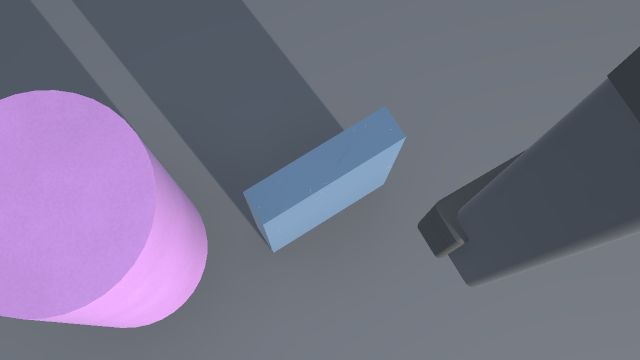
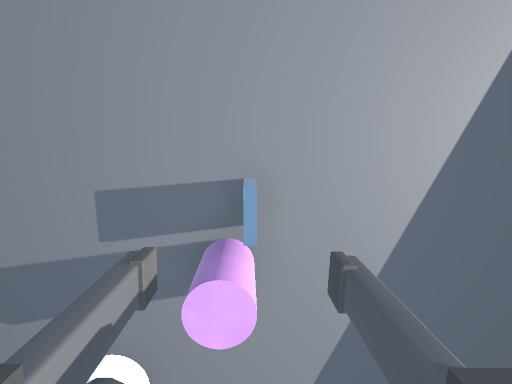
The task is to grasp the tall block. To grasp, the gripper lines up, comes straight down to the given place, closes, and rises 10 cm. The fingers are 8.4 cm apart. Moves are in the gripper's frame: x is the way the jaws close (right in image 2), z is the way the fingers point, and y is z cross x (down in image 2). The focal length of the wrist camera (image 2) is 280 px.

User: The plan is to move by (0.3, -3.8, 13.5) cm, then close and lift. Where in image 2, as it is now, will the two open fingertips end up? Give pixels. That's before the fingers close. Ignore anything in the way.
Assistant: (205, 168) and (294, 171)

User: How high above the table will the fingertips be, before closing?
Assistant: 5.1 cm

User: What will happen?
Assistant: The fingers miss it, and close on air.

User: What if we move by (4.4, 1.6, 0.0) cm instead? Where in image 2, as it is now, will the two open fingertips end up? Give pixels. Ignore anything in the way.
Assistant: (246, 300) and (411, 302)

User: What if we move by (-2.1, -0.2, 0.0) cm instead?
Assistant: (113, 263) and (286, 267)
